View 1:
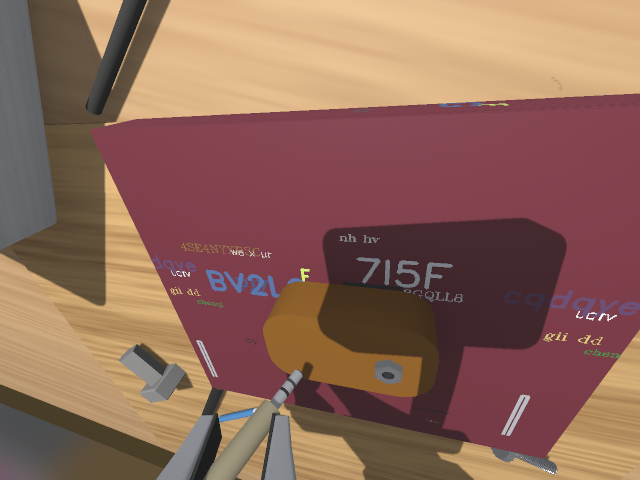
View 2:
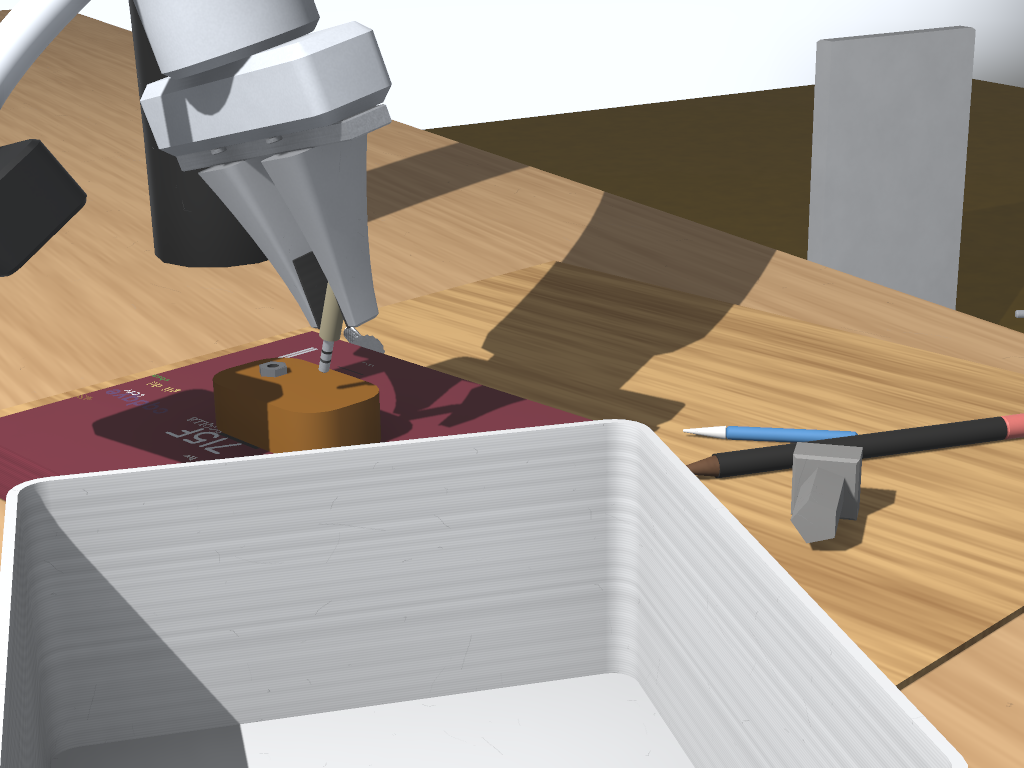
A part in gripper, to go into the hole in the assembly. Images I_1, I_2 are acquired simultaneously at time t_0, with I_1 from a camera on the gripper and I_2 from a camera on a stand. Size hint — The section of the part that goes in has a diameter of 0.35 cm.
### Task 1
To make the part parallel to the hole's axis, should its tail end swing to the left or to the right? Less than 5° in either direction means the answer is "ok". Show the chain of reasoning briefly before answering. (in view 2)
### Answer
Leading end at [323, 370]
20 mm back along its center line: [332, 320]
If it were straight, that would be at [320, 312]
The difference has a component of 11.1 px to the right
At about 3.1 px/mm, that's 11.1 / 3.1 = 3.6 mm
Its tail end leans asin(3.6 / 20) = 10° that way, so its leading end points to the left
Final answer: left

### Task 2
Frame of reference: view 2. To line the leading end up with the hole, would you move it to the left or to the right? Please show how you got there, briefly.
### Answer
Leading end at [323, 370], hole at [272, 365]
Gap along the axis ≈ 5.3 mm
Pushed straight in, it lands at [324, 385]
Its miss has a component of 50.3 px to the right
Scale that way ≈ 2.99 px/mm
Offset = 50.3 / 2.99 = 16.8 mm
Final answer: left

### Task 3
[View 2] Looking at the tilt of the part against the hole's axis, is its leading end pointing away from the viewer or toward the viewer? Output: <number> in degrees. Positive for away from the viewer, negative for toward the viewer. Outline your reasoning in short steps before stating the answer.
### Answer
If it were straight, the part would be seen about 72° from end-on
It's seen about 56° from end-on
Its tail end leans 72 - 56 = 16° toward the viewer, so its leading end points away from the viewer
Final answer: 16

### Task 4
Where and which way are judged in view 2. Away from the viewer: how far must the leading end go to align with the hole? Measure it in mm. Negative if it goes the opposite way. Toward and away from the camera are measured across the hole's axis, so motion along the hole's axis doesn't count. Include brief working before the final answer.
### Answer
View 2: leading end at [323, 370], hole at [272, 365]
View 1: leading end at [299, 372], hole at [388, 375]
Let g be the gap along the axis, d the offset away from view 2's camera, and s the offset to the right in view 2
s ≈ 16.8 mm
In view 2 it looks -2.6 mm out along the axis: 0.95 g + 0.31 d = -2.6
In view 1 it looks -29.6 mm across the axis (right is positive): 0.79 d - 0.62 s = -29.6
Solving: g = 5.2 mm, d = -24.3 mm
Final answer: 24.3
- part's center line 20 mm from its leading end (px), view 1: [258, 426]
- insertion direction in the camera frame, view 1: [0.23, -0.51, 0.83]
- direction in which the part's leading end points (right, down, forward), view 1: [0.55, -0.44, 0.71]
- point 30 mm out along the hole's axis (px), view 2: [267, 281]
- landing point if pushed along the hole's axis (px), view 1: [303, 358]
